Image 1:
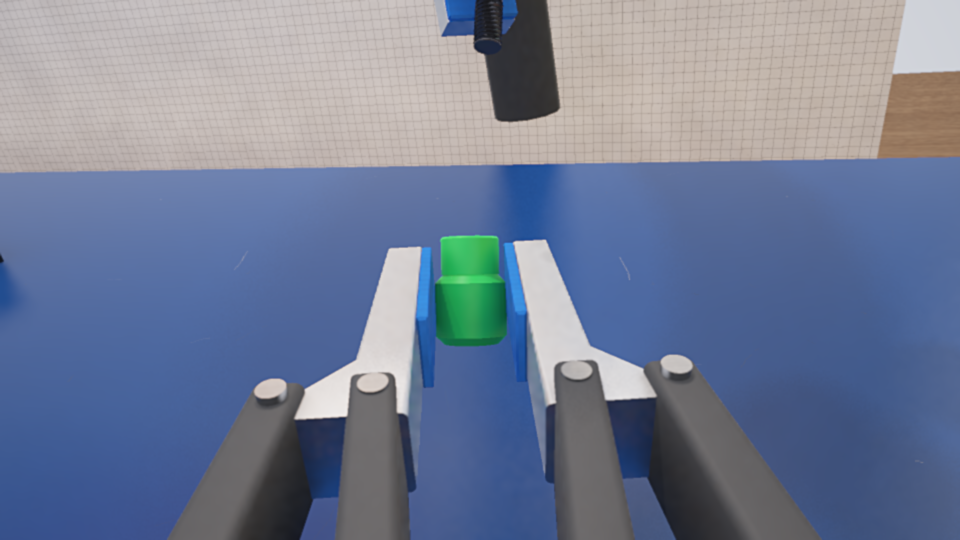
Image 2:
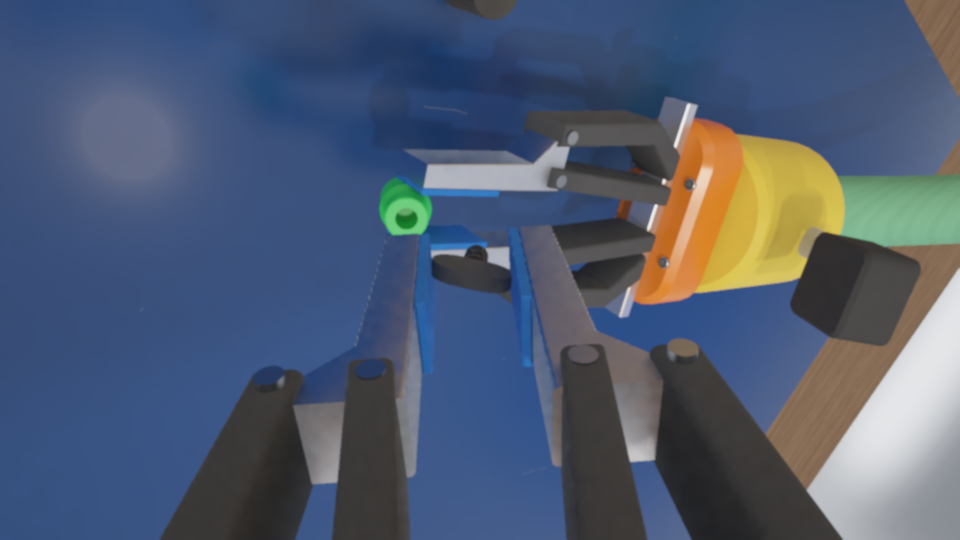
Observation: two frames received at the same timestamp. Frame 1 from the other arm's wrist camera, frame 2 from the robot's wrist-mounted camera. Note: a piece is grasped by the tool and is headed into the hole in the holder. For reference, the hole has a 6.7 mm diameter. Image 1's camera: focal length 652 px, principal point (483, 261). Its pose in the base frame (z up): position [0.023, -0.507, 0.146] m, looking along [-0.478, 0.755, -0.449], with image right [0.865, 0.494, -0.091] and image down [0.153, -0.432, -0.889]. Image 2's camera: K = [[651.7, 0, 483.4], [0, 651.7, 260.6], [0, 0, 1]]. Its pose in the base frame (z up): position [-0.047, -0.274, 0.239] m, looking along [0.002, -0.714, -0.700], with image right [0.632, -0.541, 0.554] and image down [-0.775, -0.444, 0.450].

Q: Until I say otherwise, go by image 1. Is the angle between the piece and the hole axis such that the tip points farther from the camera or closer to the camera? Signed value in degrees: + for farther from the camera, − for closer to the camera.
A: -12
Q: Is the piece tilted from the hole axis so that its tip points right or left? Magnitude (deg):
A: 3 degrees left
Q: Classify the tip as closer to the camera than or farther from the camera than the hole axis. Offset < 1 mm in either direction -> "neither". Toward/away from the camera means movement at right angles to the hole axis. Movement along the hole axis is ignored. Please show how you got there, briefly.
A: Image 1: tip at (487, 47), hole at (469, 237)
Image 2: tip at (476, 256), hole at (406, 218)
Let g be the gap along the axis, d the offset away from image 1's camera, and s the offset to the right in image 1
s ≈ 4.6 mm
In image 1 it looks 38.7 mm out along the axis: 1.0 g - 0.06 d = 38.7
In image 2 it looks 16.4 mm across the axis (right is positive): -0.96 d + 0.27 s = 16.4
Solving: g = 37.8 mm, d = -15.8 mm
Answer: closer
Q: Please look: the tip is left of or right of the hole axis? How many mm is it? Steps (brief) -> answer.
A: Tip at (487, 47), hole at (469, 237)
Gap along the axis ≈ 37.8 mm
Pushed straight in, it lands at (490, 232)
Its miss has a component of 21.3 px right
Scale that way ≈ 4.66 px/mm
Offset = 21.3 / 4.66 = 4.6 mm
Answer: 4.6 mm right
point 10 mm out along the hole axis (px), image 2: (407, 228)
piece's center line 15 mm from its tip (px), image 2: (472, 271)
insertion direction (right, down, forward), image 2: [-0.13, -0.34, 0.93]
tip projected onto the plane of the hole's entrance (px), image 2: (461, 214)
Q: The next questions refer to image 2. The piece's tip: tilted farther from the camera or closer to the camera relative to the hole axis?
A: farther
